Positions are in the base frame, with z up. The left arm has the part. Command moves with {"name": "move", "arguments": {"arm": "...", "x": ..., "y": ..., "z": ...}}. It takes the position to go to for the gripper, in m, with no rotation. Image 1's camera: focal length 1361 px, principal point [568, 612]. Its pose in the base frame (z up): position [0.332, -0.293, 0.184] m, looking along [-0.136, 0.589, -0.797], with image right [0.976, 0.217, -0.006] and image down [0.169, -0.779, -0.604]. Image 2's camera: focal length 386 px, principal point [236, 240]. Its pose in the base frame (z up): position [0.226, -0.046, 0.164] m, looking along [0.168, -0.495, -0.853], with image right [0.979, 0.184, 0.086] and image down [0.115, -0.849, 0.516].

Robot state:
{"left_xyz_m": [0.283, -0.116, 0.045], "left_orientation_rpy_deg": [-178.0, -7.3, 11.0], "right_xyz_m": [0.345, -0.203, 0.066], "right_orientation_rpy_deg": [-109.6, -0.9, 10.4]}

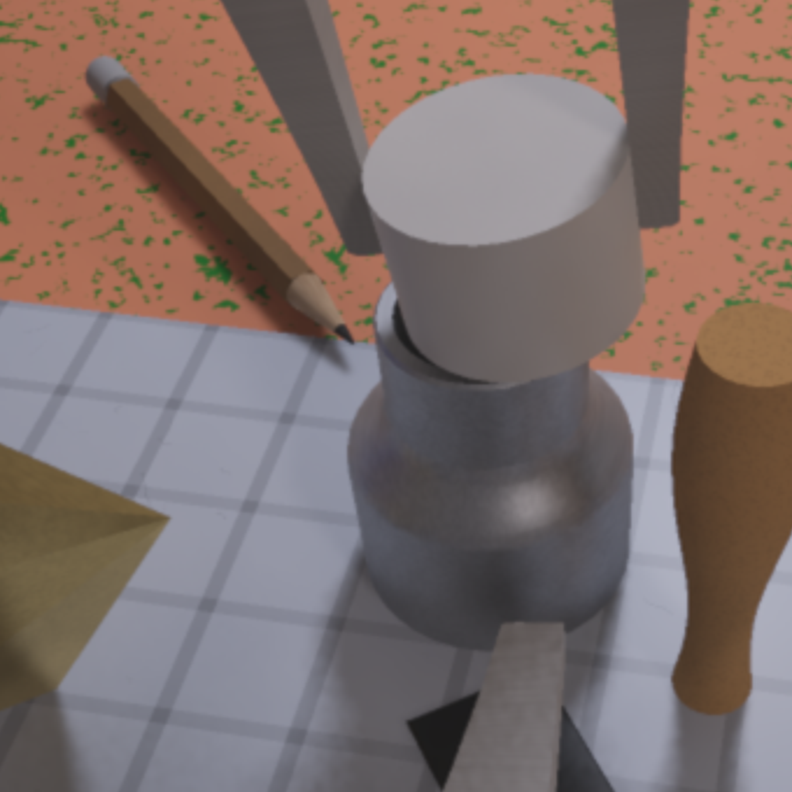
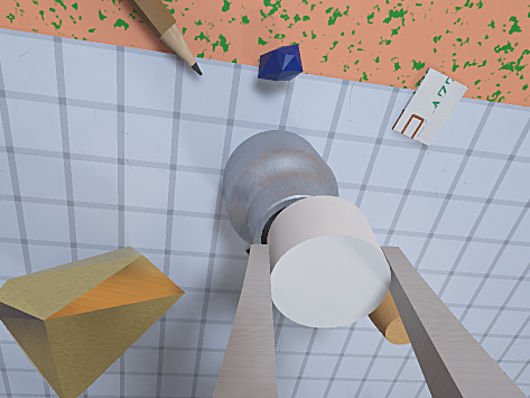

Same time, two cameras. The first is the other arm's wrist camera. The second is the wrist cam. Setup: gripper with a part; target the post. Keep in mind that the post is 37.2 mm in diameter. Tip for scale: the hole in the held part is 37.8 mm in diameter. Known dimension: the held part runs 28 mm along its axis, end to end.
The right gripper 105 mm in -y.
{"name": "move", "arguments": {"arm": "right", "x": 0.345, "y": -0.308, "z": 0.066}}
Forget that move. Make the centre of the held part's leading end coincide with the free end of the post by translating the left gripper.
{"name": "move", "arguments": {"arm": "left", "x": 0.276, "y": -0.117, "z": 0.041}}
